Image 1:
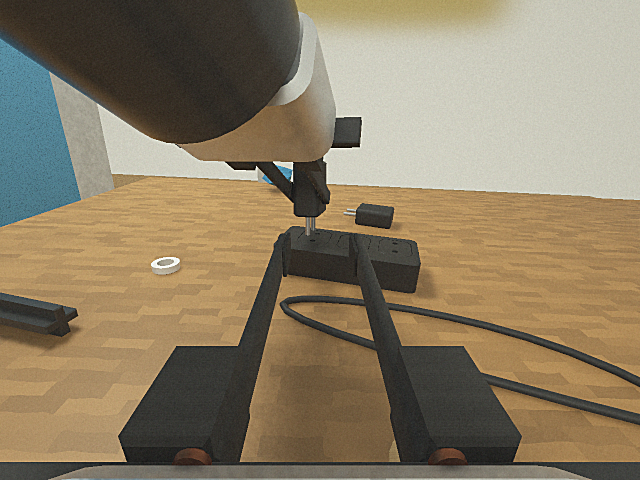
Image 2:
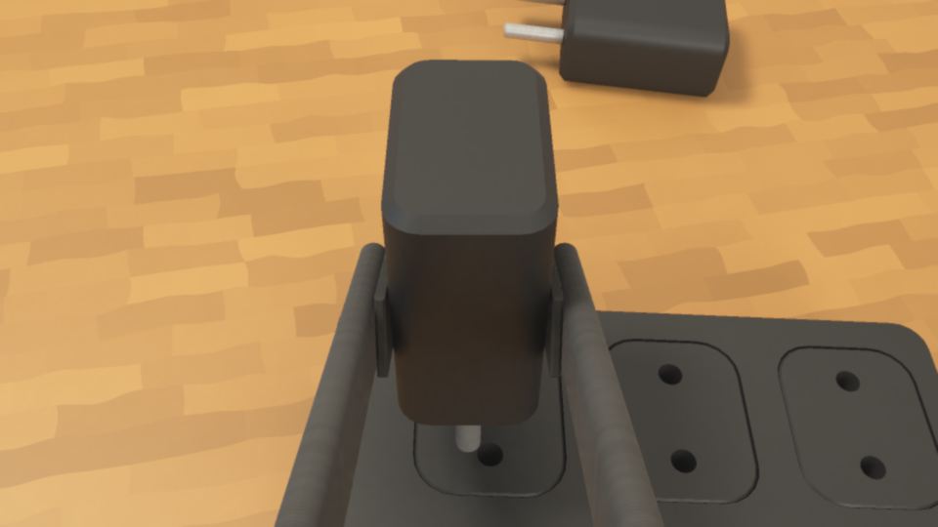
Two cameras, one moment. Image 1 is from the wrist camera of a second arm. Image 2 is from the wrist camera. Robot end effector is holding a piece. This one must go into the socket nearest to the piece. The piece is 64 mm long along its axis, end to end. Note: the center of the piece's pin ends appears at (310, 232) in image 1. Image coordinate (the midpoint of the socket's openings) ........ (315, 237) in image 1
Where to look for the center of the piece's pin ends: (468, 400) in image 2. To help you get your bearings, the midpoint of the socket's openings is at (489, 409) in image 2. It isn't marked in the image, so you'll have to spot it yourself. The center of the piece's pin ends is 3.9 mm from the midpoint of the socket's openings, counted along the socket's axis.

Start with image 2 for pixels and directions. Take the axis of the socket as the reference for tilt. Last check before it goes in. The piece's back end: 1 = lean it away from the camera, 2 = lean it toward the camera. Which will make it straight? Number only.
2
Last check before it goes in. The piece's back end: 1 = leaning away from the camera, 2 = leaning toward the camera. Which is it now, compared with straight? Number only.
1
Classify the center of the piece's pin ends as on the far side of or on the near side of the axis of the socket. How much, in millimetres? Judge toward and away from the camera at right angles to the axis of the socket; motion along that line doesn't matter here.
near side, 1.0 mm
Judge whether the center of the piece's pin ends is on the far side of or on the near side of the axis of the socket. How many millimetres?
near side, 1.0 mm
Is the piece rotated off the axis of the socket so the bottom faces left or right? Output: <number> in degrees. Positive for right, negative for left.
4
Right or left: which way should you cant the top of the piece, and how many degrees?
Right, 4 degrees
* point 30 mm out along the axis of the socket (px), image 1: (316, 205)
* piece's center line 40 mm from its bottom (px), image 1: (310, 189)
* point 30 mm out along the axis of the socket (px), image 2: (504, 320)
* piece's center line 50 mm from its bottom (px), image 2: (469, 204)
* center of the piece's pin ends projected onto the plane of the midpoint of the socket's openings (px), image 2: (466, 410)
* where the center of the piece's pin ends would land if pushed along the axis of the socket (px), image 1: (310, 236)
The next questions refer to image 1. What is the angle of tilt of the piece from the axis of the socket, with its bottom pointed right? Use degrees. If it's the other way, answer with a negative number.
2
